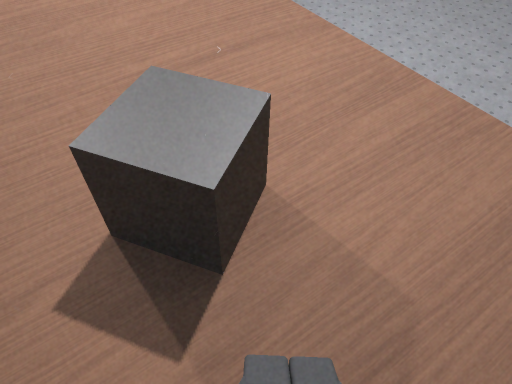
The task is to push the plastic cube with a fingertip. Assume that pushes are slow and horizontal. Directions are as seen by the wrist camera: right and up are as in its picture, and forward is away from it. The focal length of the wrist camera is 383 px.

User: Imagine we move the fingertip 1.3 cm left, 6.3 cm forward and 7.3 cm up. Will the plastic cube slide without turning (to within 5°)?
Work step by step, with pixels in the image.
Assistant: The push goes from (287, 372) to (241, 113).
In the image, it goes mostly up.
The center of mass is at (186, 168). Projected to the push's height, it's at (182, 144).
The push's line passes right of the center of mass.
Pushing up, right of the center of mass, turns it counterclockwise.
Answer: No
